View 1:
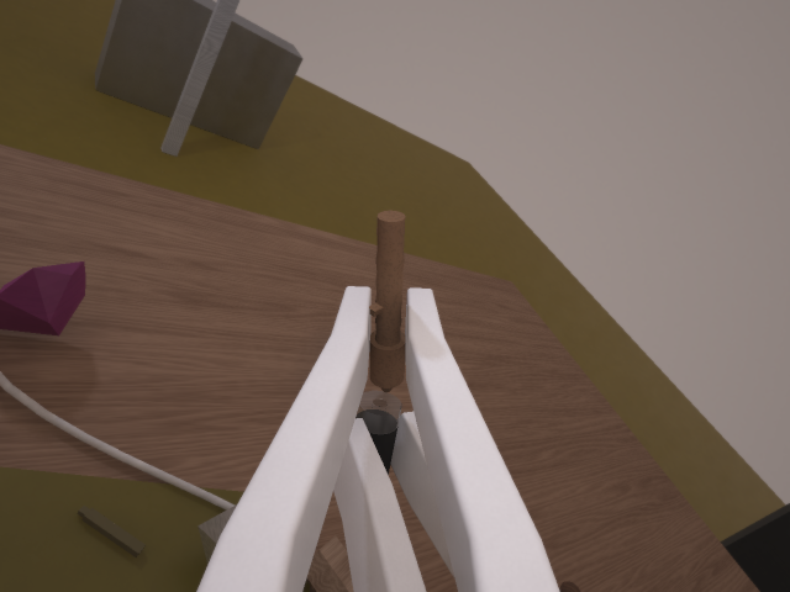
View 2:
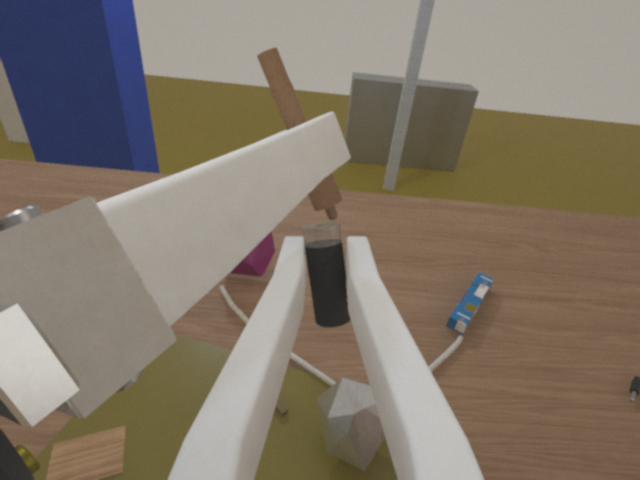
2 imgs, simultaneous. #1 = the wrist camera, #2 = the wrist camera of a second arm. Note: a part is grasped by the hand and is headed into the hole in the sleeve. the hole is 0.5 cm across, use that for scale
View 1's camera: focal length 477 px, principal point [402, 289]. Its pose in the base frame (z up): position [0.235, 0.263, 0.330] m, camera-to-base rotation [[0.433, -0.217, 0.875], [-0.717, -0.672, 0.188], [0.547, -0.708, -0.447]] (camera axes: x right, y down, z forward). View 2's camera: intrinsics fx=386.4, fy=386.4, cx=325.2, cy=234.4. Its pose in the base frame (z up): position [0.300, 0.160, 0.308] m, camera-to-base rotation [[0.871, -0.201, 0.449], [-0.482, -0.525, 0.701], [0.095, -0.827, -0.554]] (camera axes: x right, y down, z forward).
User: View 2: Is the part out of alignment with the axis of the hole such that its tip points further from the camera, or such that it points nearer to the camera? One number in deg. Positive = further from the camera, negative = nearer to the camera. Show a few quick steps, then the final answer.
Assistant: If it were straight, the part would be seen about 82° from end-on
It's seen about 75° from end-on
Its tail end leans 82 - 75 = 7° nearer to the camera, so its tip points further from the camera
Answer: 7
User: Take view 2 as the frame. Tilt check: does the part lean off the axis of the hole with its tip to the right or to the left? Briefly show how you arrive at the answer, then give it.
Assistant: Tip at [334, 218]
50 mm back along its center line: [286, 100]
If it were straight, that would be at [317, 94]
The difference has a component of 31.6 px to the left
At about 2.58 px/mm, that's 31.6 / 2.58 = 12.2 mm
Its tail end leans asin(12.2 / 50) = 14° that way, so its tip points to the right
Answer: Right
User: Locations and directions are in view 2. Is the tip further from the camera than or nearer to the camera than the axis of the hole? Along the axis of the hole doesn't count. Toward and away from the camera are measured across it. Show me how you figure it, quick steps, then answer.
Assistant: View 2: tip at [334, 218], hole at [320, 225]
View 1: tip at [386, 389], hole at [380, 402]
Let g be the gap along the axis, d the offset away from view 2's camera, and s the offset to the right in view 2
s ≈ 5.8 mm
In view 2 it looks 2.0 mm out along the axis: 0.99 g + 0.16 d = 2.0
In view 1 it looks 1.5 mm across the axis (right is positive): -0.63 d + 0.77 s = 1.5
Solving: g = 1.3 mm, d = 4.7 mm
Answer: Further
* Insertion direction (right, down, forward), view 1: [-0.17, 0.93, 0.32]
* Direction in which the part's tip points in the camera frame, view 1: [-0.04, 0.84, 0.54]
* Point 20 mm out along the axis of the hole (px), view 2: [314, 176]
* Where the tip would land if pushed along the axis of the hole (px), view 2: [334, 221]
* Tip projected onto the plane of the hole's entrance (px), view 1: [386, 392]
